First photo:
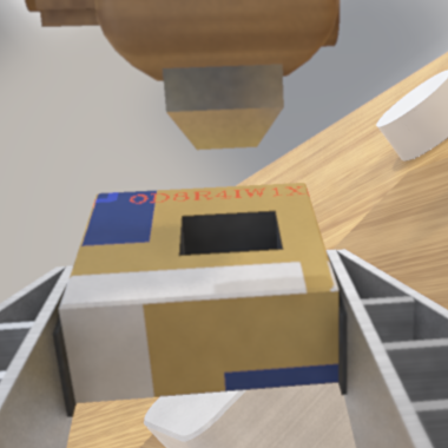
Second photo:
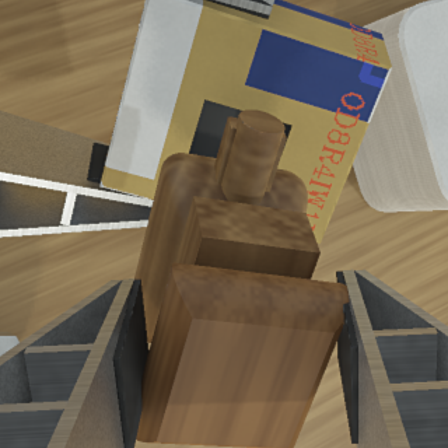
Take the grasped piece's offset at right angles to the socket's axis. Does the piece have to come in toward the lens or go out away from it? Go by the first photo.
out
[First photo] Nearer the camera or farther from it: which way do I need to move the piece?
Farther from it.
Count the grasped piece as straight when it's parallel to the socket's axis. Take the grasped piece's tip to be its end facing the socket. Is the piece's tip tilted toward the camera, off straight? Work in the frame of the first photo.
Yes.
